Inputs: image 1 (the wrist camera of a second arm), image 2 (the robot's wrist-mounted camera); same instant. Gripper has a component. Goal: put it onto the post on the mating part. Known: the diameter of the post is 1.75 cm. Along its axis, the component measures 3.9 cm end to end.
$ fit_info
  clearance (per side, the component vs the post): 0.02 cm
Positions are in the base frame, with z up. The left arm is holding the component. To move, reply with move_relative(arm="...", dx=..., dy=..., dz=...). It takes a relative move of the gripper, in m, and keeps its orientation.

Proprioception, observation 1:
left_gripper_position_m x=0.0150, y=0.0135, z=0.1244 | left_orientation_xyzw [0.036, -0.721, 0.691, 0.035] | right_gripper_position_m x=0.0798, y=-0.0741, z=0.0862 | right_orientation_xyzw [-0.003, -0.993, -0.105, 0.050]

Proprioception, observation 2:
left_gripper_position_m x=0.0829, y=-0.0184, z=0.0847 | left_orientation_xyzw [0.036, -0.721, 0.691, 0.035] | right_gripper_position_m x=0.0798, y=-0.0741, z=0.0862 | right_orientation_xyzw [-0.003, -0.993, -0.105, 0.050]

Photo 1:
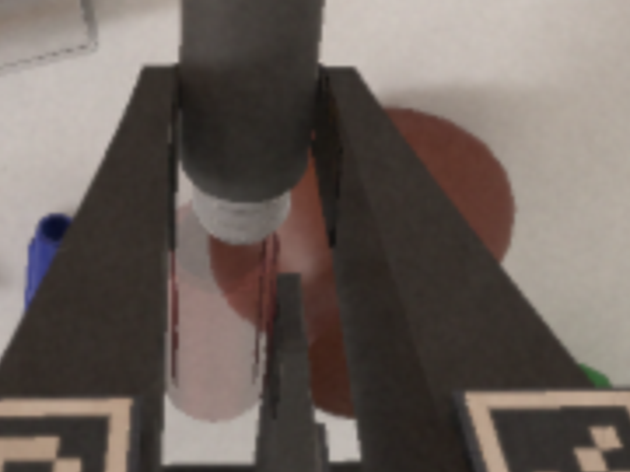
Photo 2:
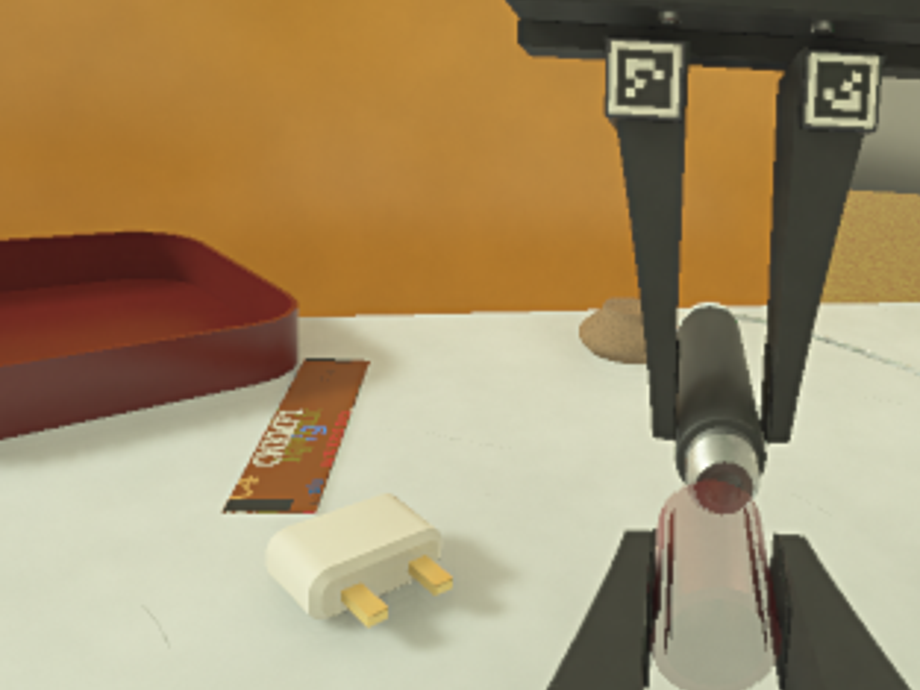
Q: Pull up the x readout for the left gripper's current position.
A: 0.0829
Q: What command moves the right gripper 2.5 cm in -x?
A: move_relative(arm="right", dx=-0.0250, dy=0.0000, dz=0.0000)
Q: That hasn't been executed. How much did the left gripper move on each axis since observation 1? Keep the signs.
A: x=0.0679, y=-0.0319, z=-0.0397
